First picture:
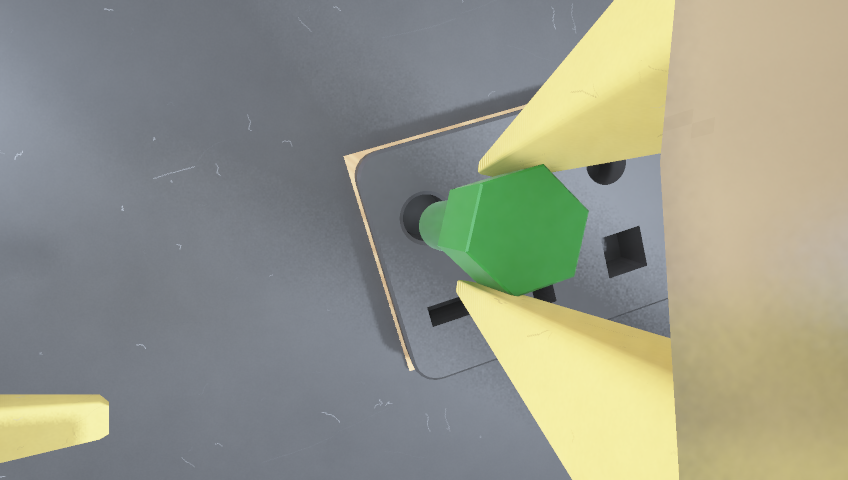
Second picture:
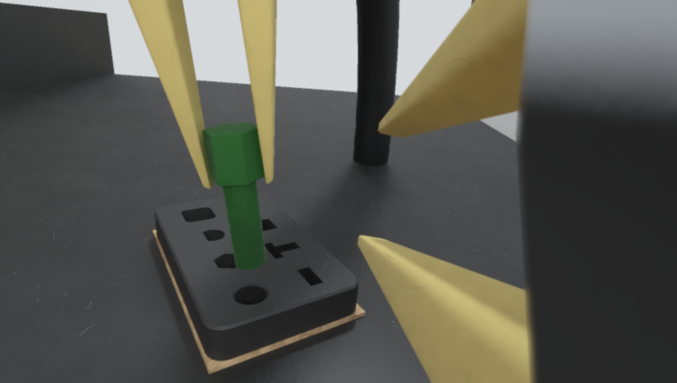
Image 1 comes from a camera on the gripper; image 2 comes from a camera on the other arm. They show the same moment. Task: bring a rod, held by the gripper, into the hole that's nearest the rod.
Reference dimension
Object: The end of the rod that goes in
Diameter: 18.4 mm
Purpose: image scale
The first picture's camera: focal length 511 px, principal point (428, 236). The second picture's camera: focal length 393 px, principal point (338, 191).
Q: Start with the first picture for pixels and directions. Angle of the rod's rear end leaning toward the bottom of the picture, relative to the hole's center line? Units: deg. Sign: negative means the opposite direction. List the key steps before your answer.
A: Tip at (443, 225)
50 mm back along its center line: (484, 228)
If it were straight, that would be at (481, 248)
The difference has a component of 20.2 px toward the top of the picture
At about 3.53 px/mm, that's 20.2 / 3.53 = 5.7 mm
Its rear end leans asin(5.7 / 50) = 7° that way, so its tip points toward the bottom of the picture
Final answer: -7
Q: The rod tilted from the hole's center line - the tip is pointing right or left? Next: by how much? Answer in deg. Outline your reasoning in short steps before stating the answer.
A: Tip at (443, 225)
50 mm back along its center line: (484, 228)
If it were straight, that would be at (481, 248)
The difference has a component of 3.6 px right
At about 3.44 px/mm, that's 3.6 / 3.44 = 1.0 mm
Its rear end leans asin(1.0 / 50) = 1° that way, so its tip points left
Final answer: left, 1°
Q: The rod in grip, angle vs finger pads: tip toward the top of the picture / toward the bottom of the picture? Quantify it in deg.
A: up, 1°
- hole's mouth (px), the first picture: (426, 218)
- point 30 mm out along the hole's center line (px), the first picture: (442, 227)
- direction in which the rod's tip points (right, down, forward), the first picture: [-0.21, -0.03, 0.98]
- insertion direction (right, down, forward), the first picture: [-0.19, -0.15, 0.97]
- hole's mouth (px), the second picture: (250, 293)
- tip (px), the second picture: (250, 261)
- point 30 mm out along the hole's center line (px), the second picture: (250, 250)
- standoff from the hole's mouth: 21.4 mm
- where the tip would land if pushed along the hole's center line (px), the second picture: (251, 290)
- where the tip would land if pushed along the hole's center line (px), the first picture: (432, 219)
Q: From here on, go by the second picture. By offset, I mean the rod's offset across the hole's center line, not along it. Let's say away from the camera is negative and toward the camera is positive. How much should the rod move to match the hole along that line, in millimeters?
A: +2.2 mm
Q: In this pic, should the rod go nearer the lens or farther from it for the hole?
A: Nearer
